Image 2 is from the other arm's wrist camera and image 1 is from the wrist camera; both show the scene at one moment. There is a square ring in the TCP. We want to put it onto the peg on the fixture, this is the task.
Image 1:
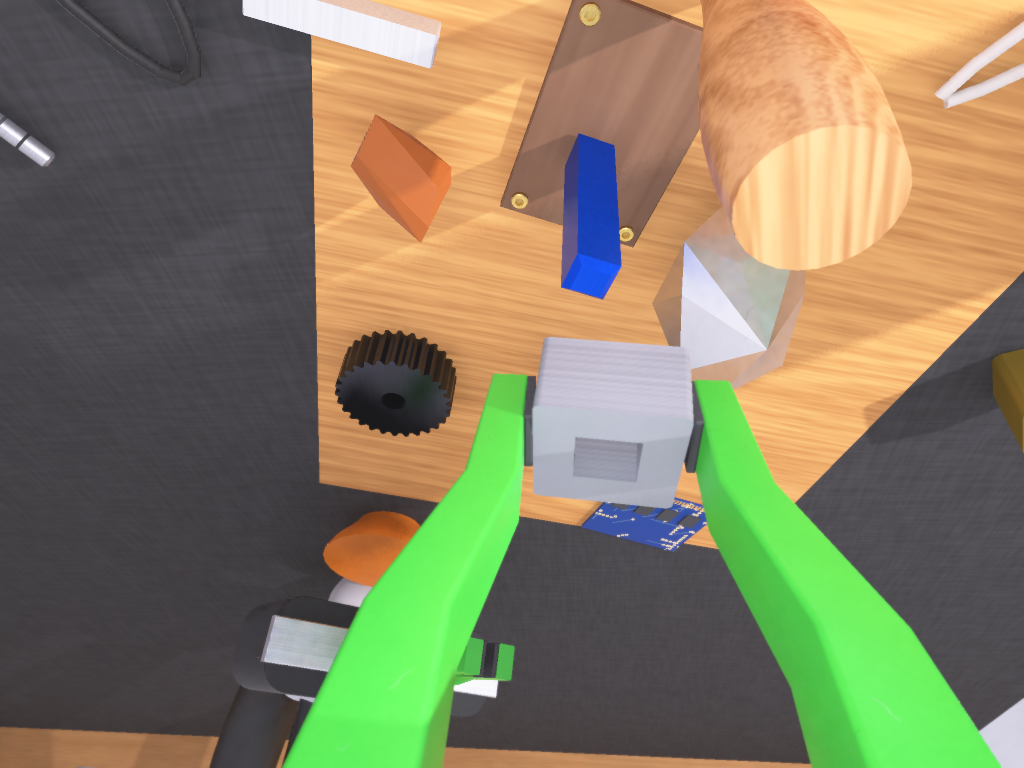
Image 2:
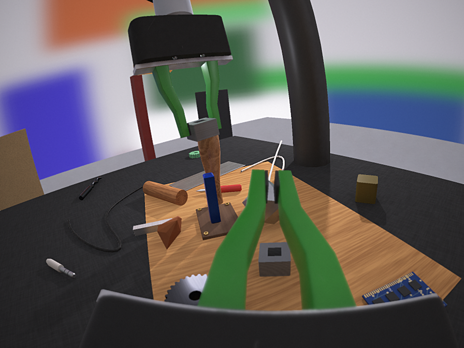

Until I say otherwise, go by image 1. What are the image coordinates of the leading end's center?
(610, 390)

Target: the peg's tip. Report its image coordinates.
(590, 282)

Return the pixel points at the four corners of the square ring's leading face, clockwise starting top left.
(543, 335), (691, 346), (670, 439), (542, 427)

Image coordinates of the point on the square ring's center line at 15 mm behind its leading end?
(607, 446)

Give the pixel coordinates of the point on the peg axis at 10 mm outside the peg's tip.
(591, 308)

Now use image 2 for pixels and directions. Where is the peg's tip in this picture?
(208, 174)

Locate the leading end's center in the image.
(203, 136)

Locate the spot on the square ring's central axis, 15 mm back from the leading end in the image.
(200, 124)

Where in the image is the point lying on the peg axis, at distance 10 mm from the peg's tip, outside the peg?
(206, 165)

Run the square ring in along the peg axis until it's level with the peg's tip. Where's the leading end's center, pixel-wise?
(208, 171)

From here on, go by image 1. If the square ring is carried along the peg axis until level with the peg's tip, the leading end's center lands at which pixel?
(606, 263)

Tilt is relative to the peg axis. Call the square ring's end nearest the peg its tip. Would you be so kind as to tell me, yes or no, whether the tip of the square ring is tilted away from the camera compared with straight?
Yes

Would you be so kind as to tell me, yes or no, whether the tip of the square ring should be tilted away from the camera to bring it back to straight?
No

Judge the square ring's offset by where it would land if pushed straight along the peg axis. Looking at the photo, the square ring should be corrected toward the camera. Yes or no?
No

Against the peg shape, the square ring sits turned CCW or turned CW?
CCW

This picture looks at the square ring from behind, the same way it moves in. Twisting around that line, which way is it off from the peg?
Counterclockwise.

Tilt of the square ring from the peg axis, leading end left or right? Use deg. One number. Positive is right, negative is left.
4

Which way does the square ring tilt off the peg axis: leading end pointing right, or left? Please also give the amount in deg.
right, 4°
